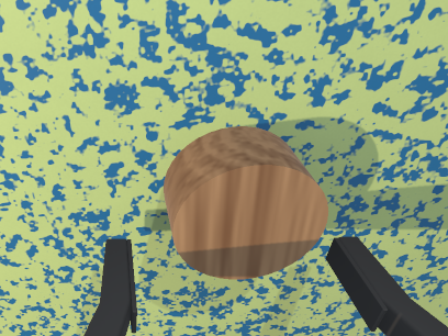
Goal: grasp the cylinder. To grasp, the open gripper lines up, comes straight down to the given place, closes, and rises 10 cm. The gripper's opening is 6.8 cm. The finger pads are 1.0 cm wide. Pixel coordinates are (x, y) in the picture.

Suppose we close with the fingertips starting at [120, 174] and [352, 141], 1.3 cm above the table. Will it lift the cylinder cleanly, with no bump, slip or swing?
No
